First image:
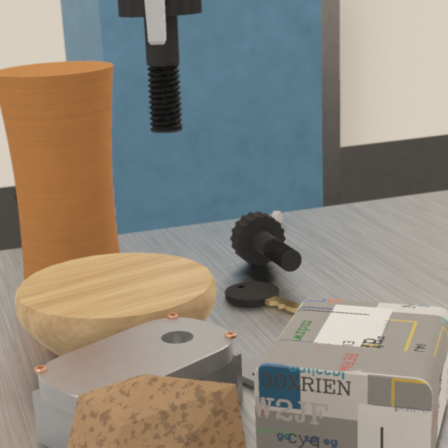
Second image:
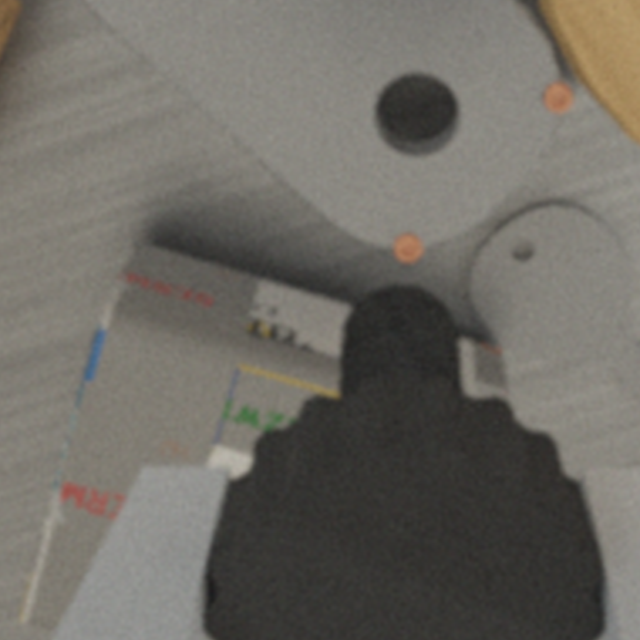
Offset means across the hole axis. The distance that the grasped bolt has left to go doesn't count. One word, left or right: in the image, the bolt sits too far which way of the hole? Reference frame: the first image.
right
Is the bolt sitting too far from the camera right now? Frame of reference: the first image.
No
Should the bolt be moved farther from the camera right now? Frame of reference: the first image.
Yes
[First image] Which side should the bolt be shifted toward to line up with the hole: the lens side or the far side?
the far side
